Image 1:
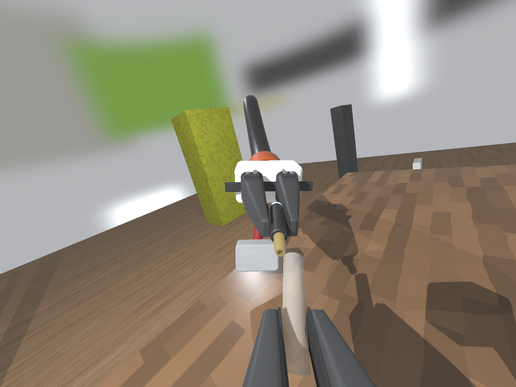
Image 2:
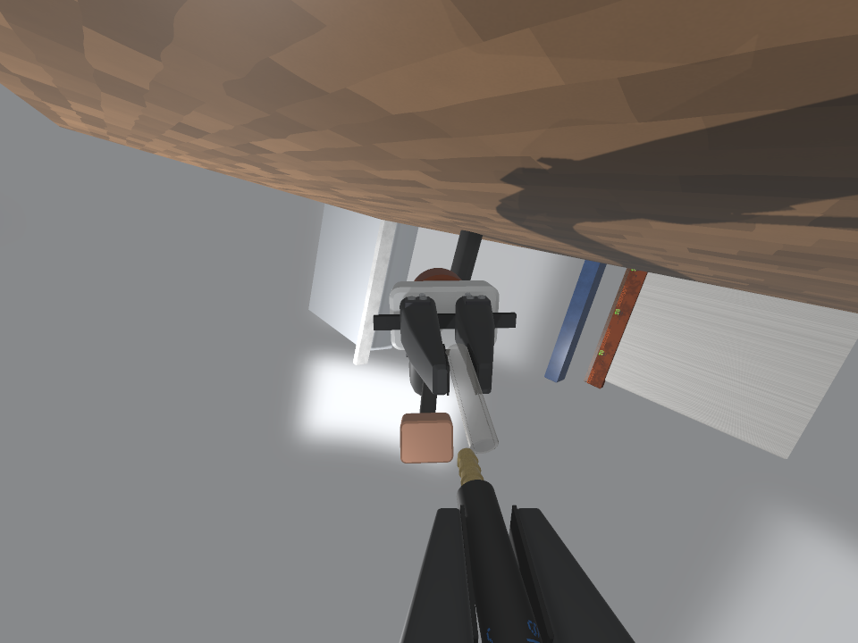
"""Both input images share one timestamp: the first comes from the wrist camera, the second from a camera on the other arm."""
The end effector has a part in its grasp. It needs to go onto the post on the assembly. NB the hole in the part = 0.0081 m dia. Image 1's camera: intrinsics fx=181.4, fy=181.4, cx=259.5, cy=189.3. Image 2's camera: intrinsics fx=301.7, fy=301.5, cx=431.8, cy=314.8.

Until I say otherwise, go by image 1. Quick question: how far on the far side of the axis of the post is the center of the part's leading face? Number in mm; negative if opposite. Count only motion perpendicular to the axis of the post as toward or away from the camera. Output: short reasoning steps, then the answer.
Leading end at (292, 257), post at (280, 252)
Gap along the axis ≈ 2.0 mm
Pushed straight on, it lands at (292, 254)
Its miss has a component of 3.3 px farther from the camera
Scale that way ≈ 1.33 px/mm
Offset = 3.3 / 1.33 = 2.5 mm
Answer: 2.5

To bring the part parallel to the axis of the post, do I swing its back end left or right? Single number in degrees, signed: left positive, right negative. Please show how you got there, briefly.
Leading end at (292, 257)
30 mm back along its center line: (294, 315)
If it were straight, that would be at (301, 304)
The difference has a component of 8.5 px left
At about 2.2 px/mm, that's 8.5 / 2.2 = 3.9 mm
Its back end leans asin(3.9 / 30) = 7° that way, so its leading end points right
Answer: -7

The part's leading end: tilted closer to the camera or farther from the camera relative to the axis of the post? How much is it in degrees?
Closer, 19°
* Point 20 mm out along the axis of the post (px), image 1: (282, 279)
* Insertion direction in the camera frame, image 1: [0.04, -0.35, 0.93]
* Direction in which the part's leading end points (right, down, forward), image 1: [0.11, -0.65, 0.75]
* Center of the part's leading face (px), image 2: (484, 446)
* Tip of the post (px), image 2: (465, 454)
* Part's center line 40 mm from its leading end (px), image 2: (460, 365)
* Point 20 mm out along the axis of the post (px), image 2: (457, 419)
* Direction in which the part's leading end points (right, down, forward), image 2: [0.15, 0.62, -0.77]
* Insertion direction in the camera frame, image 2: [0.08, 0.32, -0.94]
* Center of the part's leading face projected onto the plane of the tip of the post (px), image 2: (485, 450)

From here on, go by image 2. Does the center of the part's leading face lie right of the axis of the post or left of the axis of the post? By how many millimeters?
Right, 7.4 mm

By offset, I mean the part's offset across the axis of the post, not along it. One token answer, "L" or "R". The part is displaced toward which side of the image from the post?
R
